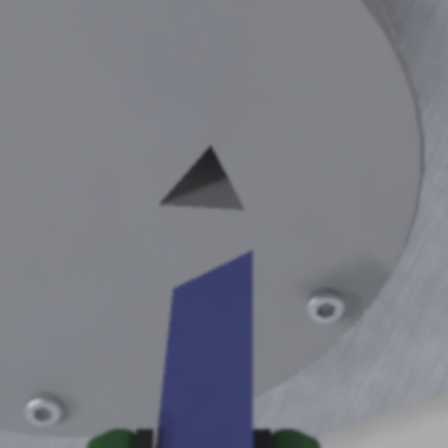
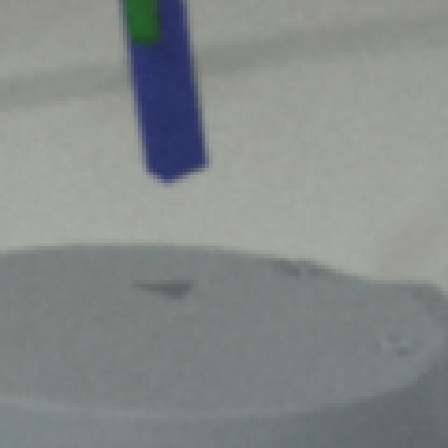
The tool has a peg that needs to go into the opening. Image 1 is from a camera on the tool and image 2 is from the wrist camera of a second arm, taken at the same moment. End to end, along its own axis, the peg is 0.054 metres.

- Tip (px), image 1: (225, 289)
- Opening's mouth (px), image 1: (204, 186)
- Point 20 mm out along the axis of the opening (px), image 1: (212, 283)
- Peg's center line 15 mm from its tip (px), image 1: (223, 364)
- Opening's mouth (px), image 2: (169, 288)
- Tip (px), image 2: (173, 174)
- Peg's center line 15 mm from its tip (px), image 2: (162, 95)
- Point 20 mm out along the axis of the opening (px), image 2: (171, 182)
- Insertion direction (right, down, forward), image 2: [-0.01, 0.99, 0.13]
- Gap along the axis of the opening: 21.3 mm
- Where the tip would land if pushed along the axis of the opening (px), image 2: (171, 286)
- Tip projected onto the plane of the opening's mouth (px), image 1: (216, 186)
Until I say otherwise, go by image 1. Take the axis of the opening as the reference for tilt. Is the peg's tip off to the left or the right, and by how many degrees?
The right, 4°
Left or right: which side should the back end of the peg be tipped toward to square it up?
Right
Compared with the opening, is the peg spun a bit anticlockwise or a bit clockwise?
clockwise
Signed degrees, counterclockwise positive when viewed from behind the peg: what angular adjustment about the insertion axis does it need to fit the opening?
+24
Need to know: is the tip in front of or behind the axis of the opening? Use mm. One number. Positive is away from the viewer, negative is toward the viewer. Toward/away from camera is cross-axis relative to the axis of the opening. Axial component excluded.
0.2
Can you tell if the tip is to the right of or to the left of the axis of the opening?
Right
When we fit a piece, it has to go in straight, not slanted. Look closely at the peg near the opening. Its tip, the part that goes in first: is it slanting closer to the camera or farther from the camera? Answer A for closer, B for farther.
B
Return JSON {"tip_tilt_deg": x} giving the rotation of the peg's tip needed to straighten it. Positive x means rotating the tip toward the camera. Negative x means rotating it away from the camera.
{"tip_tilt_deg": 9}
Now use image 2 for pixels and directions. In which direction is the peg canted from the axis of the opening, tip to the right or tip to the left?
Right
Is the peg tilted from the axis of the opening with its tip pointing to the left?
No
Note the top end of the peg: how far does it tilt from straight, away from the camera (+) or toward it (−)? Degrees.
-4°
